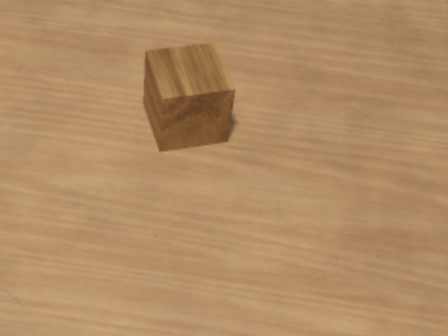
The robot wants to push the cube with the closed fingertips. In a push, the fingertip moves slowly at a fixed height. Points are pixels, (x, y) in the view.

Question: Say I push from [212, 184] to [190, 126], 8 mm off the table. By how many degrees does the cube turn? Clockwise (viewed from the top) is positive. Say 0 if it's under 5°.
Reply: 0

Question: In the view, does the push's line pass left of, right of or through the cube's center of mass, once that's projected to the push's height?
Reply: Through it

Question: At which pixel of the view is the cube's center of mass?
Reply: [187, 97]

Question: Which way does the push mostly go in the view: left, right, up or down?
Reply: up
